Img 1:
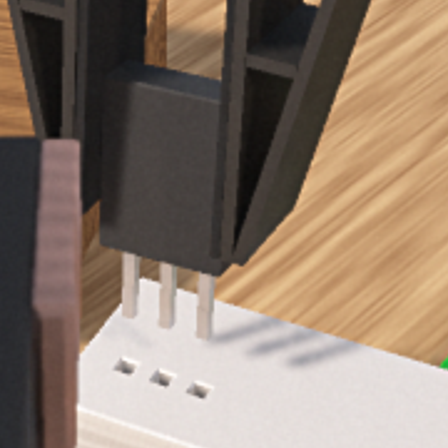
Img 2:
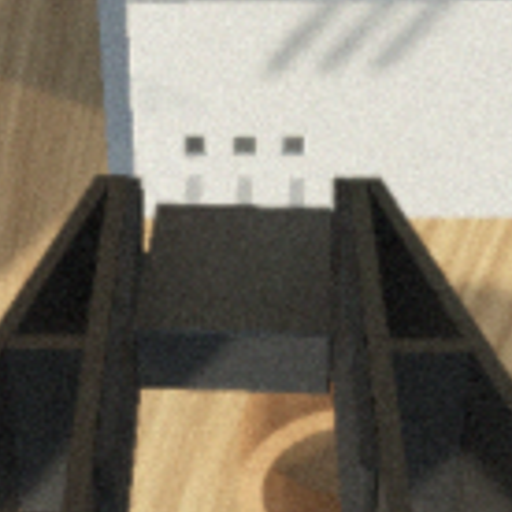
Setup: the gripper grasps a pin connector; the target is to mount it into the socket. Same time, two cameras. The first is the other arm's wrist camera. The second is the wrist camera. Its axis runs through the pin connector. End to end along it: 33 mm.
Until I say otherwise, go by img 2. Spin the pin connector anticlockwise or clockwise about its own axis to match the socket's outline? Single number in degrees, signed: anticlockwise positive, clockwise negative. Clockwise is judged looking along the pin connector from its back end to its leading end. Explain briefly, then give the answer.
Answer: Across its leading end, its midline runs from [187, 181] to [304, 184]
Matched to the socket, that would run from [187, 181] to [304, 183]
So it's rolled about 0°
Final answer: 0
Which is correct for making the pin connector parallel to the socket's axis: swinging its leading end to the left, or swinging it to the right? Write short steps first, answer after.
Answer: Leading end at [245, 182]
30 mm back along its center line: [233, 344]
If it were straight, that would be at [245, 388]
The difference has a component of 11.9 px to the left
At about 11.83 px/mm, that's 11.9 / 11.83 = 1.0 mm
Its back end leans asin(1.0 / 30) = 2° that way, so its leading end points to the right
Final answer: Left
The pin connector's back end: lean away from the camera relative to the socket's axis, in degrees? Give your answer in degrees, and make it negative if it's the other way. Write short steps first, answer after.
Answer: Leading end at [245, 182]
30 mm back along its center line: [233, 344]
If it were straight, that would be at [245, 388]
The difference has a component of 40.9 px nearer to the camera
At about 8.77 px/mm, that's 40.9 / 8.77 = 4.7 mm
Its back end leans asin(4.7 / 30) = 9° that way, so its leading end points further from the camera
Final answer: -9
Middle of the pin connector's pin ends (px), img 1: [166, 325]
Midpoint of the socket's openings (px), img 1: [163, 377]
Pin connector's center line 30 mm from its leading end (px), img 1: [176, 103]
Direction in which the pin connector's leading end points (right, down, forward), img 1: [-0.03, 0.93, 0.37]
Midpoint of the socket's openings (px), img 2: [244, 145]
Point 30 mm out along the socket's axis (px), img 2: [244, 335]
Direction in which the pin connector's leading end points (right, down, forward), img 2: [0.07, -0.49, 0.87]
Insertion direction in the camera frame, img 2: [0.04, -0.62, 0.79]
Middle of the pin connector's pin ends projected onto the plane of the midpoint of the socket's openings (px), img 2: [245, 139]
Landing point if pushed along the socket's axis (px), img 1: [166, 374]
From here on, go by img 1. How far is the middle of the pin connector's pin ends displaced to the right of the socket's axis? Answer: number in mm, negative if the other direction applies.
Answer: 0.4
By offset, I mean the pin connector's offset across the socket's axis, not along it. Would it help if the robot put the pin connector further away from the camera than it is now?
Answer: No
